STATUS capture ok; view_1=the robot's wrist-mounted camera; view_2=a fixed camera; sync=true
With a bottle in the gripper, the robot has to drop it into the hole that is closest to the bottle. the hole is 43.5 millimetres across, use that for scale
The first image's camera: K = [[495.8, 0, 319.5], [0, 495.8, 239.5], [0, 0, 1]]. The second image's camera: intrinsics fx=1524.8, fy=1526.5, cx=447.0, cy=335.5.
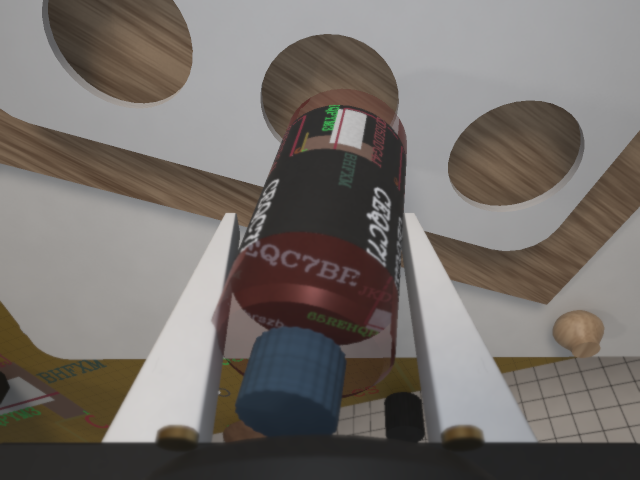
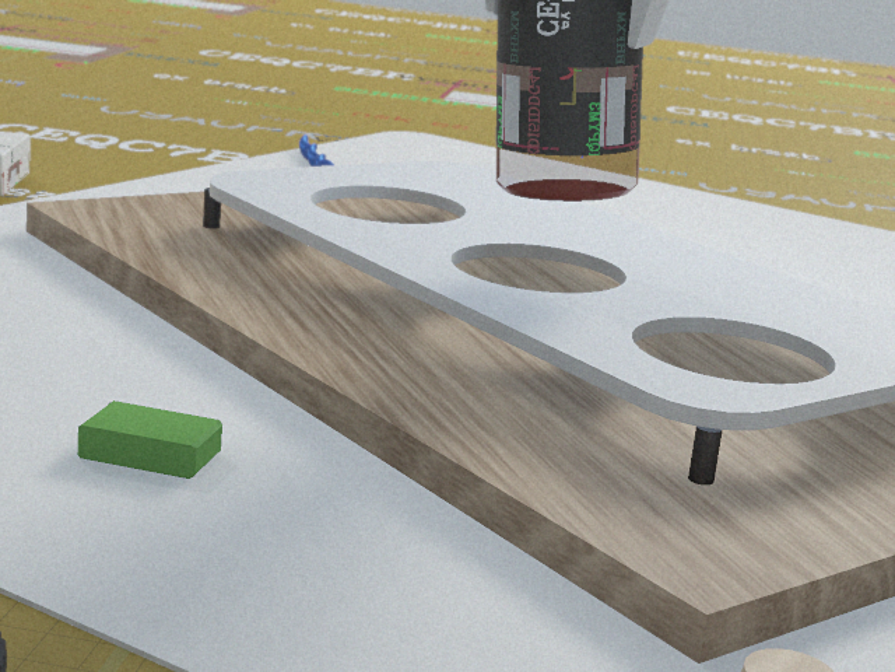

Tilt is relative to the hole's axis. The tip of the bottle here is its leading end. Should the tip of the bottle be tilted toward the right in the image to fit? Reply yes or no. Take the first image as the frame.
no
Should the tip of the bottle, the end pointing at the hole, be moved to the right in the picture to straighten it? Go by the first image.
No
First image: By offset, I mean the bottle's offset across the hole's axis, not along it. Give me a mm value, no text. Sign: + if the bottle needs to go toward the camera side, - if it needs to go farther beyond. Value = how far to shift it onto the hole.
1
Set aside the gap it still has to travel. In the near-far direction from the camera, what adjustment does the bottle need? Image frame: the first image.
Move it nearer the camera.
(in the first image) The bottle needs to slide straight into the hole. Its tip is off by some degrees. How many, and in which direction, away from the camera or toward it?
2 degrees, toward the camera.
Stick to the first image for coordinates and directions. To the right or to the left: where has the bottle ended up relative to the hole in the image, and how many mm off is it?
To the right, 6 mm
